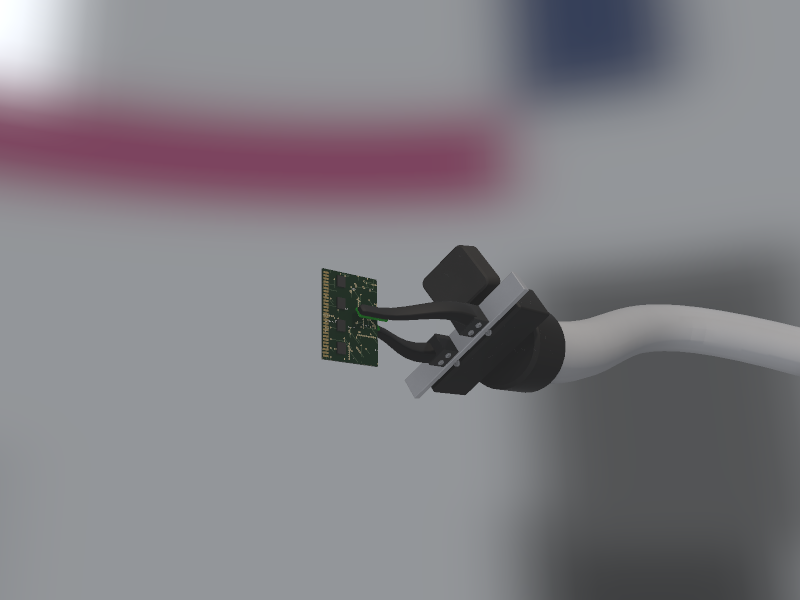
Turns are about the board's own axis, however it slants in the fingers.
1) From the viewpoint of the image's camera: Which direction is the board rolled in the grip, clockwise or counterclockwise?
clockwise
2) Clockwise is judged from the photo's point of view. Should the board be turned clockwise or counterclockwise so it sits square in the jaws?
counterclockwise
